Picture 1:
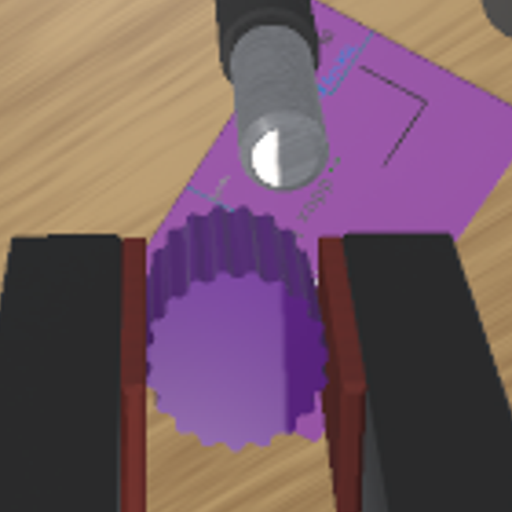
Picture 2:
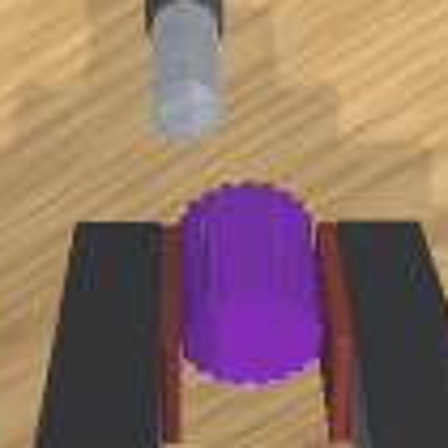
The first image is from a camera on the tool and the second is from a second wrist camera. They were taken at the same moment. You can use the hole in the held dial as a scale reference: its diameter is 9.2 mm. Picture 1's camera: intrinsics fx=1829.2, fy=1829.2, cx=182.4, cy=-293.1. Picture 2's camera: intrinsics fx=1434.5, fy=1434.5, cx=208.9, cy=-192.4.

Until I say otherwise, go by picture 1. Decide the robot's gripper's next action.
Tilt the held dial's tail end 10.2 degrees to the far side, pivoting on its leading end. Shift the held dial 6 mm right. Then push it straight on.
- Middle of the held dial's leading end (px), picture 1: [229, 287]
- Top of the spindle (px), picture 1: [285, 158]
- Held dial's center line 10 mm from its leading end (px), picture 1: [234, 336]
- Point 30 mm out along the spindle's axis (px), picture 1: [311, 339]
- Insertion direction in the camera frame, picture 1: [-0.02, -0.26, 0.97]
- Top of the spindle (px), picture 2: [185, 117]
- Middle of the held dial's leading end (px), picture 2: [245, 227]
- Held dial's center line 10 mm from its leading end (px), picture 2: [249, 302]
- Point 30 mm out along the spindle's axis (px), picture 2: [187, 284]
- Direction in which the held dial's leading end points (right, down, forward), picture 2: [-0.03, -0.54, 0.84]
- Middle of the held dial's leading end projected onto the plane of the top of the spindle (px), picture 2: [237, 114]
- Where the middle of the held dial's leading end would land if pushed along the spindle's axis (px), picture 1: [220, 162]
